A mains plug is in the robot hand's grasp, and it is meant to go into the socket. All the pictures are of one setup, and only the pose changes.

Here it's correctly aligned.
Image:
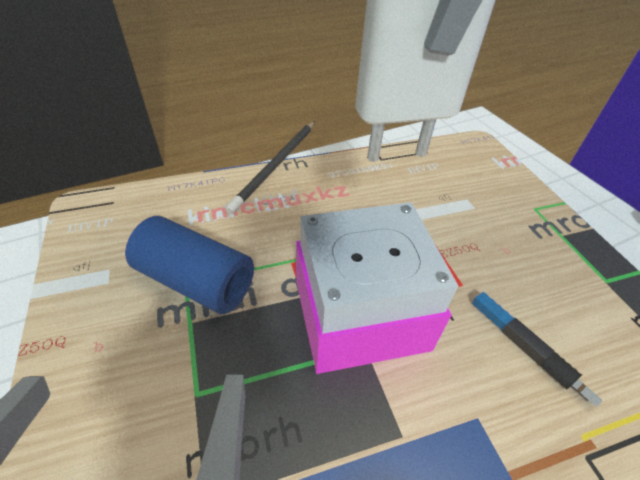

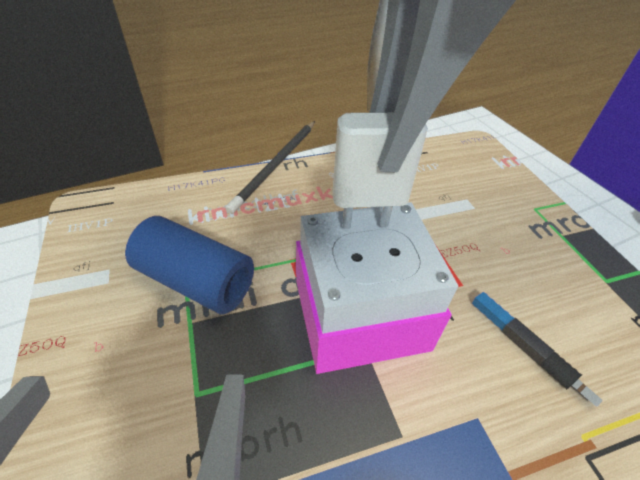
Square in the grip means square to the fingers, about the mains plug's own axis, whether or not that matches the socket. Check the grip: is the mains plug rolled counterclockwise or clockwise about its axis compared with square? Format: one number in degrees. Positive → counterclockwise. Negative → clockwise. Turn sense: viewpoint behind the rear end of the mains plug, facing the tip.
-7

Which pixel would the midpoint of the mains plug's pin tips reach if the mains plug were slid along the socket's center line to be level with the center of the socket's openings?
(364, 232)

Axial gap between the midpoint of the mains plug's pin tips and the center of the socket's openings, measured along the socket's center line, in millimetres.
4.3 mm

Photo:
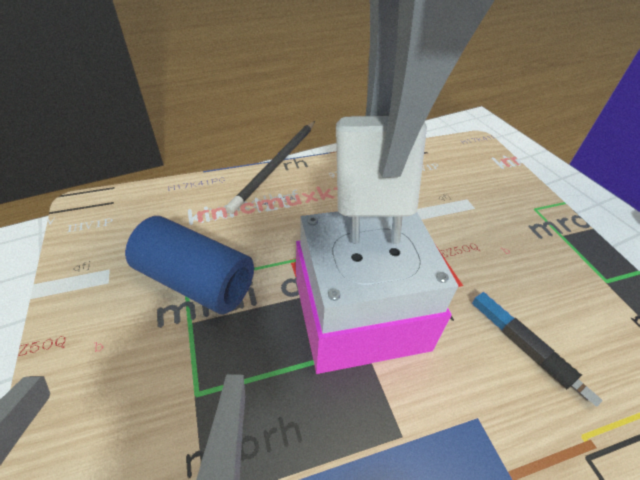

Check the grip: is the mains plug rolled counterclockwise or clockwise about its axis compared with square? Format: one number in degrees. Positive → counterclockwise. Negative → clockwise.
-16

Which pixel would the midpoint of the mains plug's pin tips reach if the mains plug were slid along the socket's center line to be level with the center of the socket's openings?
(373, 249)

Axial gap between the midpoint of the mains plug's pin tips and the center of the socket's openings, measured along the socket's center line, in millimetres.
5.5 mm

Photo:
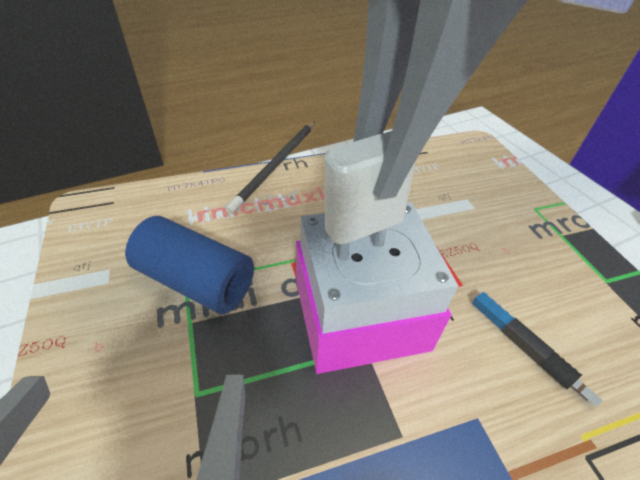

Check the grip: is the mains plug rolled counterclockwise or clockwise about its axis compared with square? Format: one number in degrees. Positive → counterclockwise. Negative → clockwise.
0

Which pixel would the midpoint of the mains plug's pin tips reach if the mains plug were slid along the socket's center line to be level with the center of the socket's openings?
(360, 256)

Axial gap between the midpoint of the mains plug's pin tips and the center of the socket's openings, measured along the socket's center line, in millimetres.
4.2 mm

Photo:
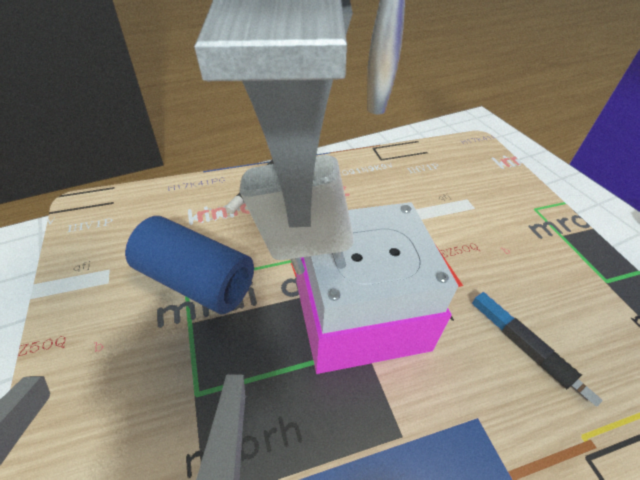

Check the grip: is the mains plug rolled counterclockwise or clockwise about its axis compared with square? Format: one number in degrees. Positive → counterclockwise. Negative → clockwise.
0

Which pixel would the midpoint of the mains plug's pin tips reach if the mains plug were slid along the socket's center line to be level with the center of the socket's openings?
(320, 272)

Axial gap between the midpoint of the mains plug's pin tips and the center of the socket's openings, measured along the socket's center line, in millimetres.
2.8 mm
